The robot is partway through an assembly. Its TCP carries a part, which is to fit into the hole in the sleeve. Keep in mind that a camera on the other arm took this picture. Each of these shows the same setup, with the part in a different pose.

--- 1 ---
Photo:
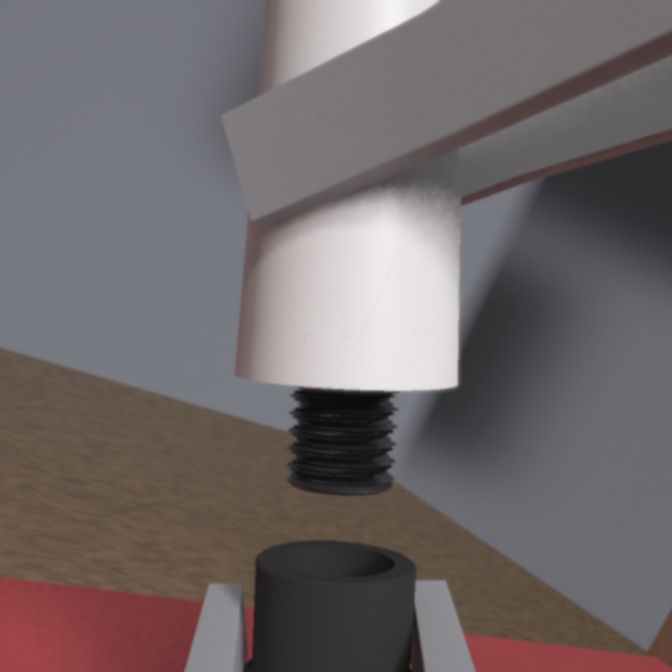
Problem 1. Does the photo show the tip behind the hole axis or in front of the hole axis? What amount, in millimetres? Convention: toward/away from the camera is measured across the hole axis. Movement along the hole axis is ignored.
0.0 mm
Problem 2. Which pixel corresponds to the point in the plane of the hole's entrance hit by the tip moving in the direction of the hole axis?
(335, 560)
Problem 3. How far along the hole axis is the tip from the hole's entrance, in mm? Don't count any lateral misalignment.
11.3 mm

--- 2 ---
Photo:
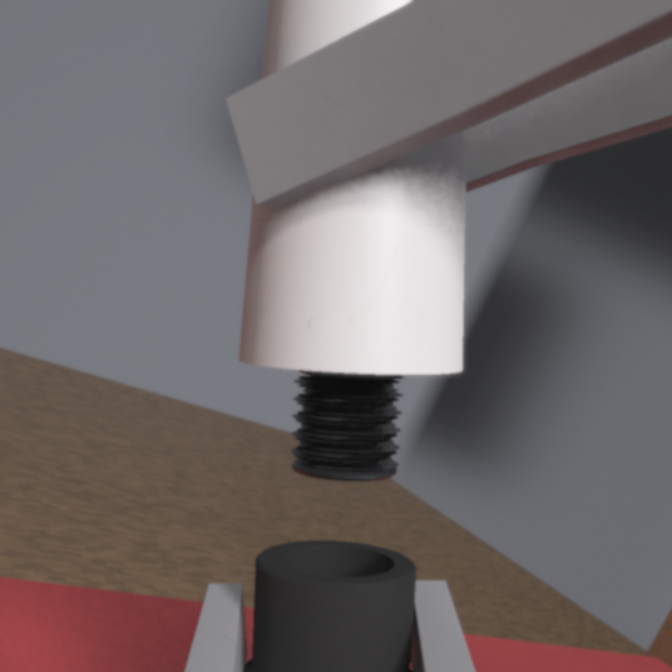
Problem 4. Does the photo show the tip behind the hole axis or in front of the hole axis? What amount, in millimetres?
0.1 mm in front
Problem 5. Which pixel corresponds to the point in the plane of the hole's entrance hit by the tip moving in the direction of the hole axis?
(339, 560)
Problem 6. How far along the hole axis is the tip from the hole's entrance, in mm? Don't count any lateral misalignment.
13.3 mm

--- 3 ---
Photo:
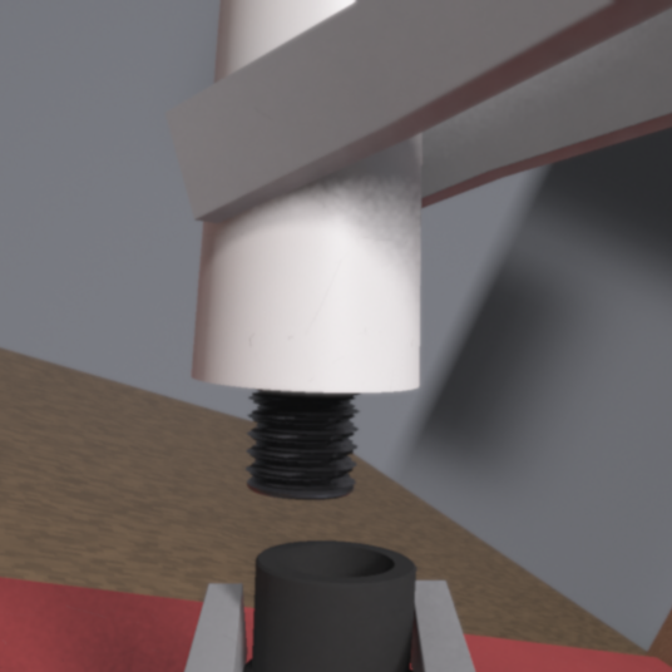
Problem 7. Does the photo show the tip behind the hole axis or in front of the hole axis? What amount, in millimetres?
3.3 mm in front
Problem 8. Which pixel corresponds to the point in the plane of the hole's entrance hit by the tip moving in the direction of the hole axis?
(296, 564)
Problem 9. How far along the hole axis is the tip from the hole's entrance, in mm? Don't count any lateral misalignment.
11.1 mm

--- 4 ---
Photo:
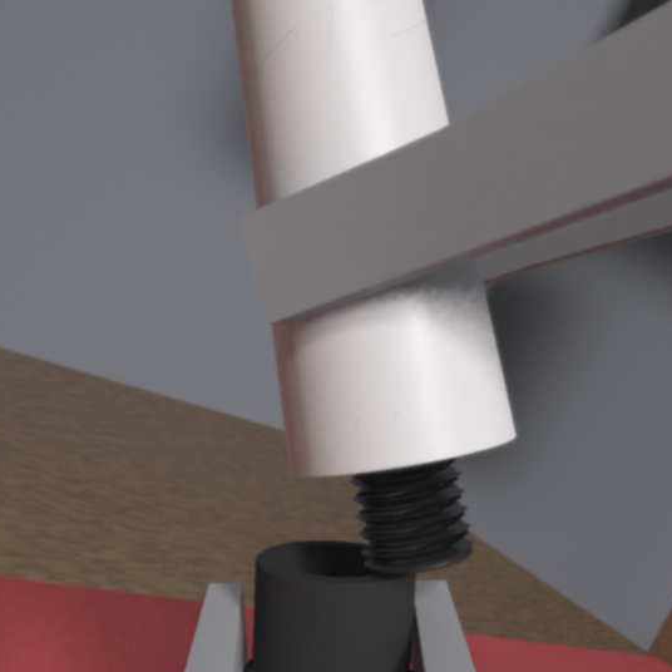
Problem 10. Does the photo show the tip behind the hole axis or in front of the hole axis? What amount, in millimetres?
4.1 mm in front
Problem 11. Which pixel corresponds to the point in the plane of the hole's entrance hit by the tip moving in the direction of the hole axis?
(418, 573)
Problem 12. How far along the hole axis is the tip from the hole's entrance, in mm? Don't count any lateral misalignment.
1.8 mm

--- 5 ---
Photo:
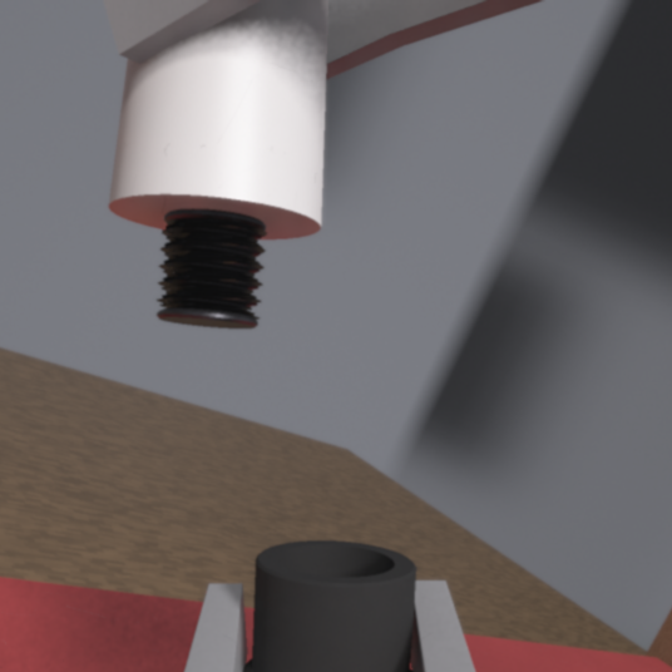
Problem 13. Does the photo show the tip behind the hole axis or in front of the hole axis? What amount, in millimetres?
8.7 mm behind
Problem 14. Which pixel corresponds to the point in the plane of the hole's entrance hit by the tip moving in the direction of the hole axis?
(201, 540)
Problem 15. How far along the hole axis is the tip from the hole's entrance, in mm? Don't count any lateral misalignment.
33.7 mm

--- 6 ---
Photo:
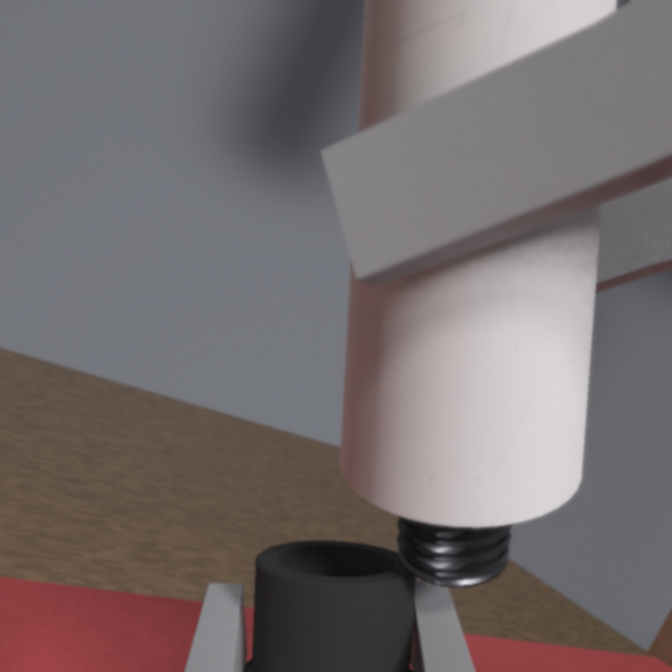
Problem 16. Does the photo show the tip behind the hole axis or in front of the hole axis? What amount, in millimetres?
3.3 mm in front
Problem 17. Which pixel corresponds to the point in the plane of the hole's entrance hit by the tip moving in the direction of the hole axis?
(450, 574)
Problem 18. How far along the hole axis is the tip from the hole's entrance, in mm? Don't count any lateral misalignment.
2.6 mm

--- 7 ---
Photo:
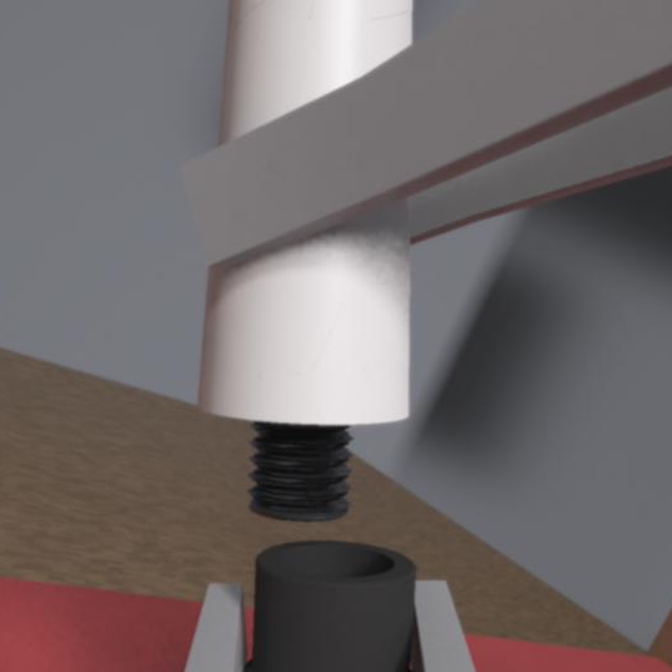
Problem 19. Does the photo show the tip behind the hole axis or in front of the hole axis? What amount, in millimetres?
6.1 mm behind
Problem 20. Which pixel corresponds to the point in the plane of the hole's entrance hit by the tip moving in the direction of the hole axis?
(296, 547)
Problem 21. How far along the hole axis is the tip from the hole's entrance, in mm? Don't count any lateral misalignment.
5.8 mm

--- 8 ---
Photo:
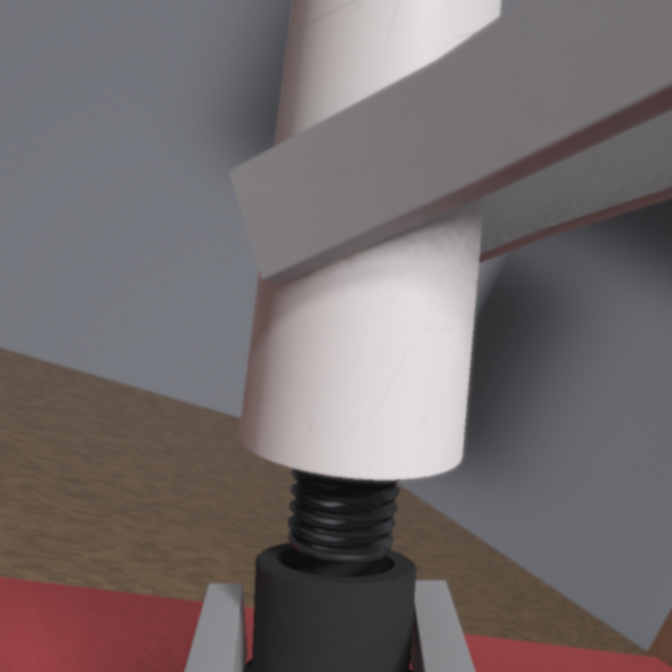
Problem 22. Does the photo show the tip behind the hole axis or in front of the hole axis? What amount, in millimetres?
0.1 mm behind
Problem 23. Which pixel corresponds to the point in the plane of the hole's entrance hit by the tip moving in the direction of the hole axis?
(338, 560)
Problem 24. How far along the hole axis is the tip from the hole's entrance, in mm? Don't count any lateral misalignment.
2.5 mm
